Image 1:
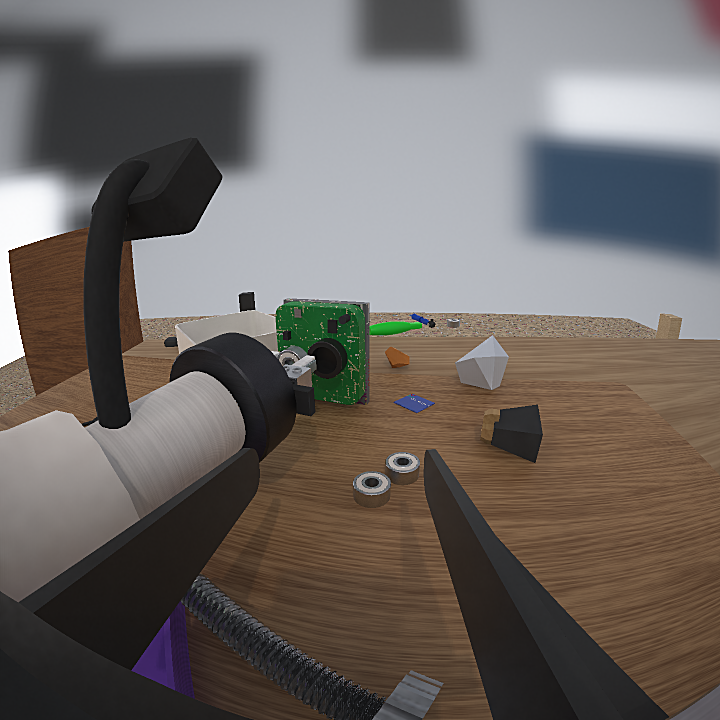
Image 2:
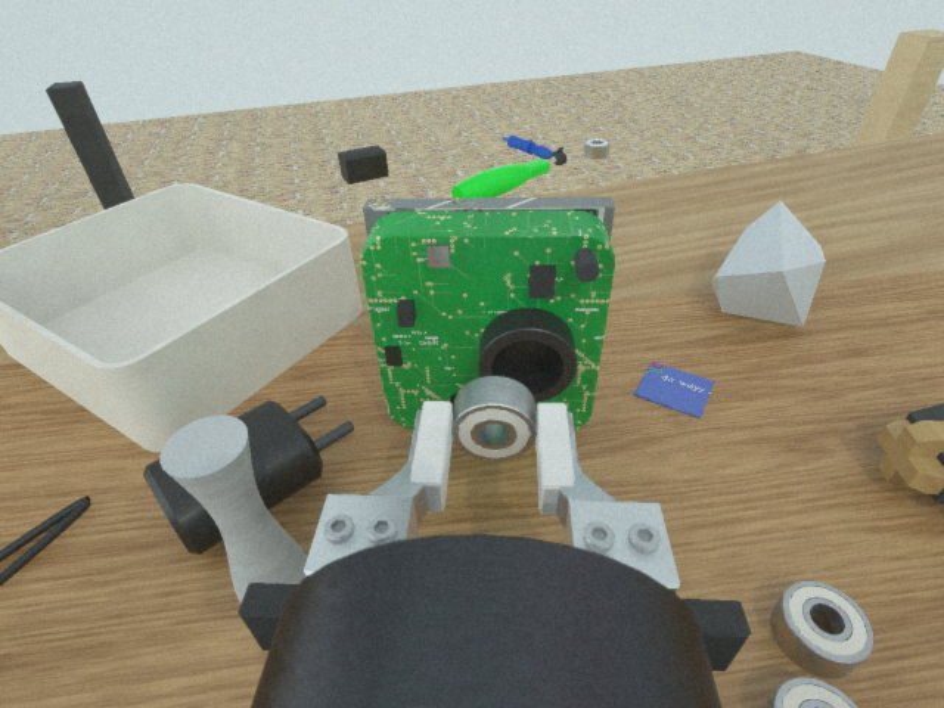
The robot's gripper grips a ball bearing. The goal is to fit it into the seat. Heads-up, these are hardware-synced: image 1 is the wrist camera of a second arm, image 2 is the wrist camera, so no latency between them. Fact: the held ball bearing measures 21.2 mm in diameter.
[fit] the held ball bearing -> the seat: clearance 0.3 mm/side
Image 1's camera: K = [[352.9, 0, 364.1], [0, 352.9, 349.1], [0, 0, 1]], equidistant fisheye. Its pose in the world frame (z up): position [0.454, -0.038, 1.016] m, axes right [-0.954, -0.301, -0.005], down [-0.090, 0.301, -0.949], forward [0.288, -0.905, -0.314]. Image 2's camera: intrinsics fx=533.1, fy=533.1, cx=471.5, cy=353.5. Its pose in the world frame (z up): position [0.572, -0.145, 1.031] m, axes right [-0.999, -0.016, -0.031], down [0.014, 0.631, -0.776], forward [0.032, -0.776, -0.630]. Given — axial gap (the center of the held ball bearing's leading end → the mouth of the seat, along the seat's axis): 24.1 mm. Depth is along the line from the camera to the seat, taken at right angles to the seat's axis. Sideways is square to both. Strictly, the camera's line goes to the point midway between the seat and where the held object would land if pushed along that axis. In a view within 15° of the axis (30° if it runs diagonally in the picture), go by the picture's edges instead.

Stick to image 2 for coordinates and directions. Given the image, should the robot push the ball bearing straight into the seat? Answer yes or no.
No. Move the ball bearing 9.4 mm to the right and 7.7 mm further from the camera. Then guide it straight in.
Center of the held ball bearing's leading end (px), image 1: [296, 360]
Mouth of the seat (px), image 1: [323, 360]
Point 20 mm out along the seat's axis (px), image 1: [311, 369]
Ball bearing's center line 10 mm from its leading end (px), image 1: [289, 364]
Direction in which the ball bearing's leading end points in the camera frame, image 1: [0.34, -0.30, 0.89]
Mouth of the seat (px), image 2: [527, 368]
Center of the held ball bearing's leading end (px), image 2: [494, 406]
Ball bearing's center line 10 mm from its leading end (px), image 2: [493, 434]
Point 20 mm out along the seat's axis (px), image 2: [529, 415]
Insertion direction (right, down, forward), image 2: [0.05, -0.63, 0.77]
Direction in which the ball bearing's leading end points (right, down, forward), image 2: [0.05, -0.63, 0.77]
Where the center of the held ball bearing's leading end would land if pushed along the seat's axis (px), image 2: [496, 349]
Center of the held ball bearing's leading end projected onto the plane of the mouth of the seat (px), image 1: [312, 350]
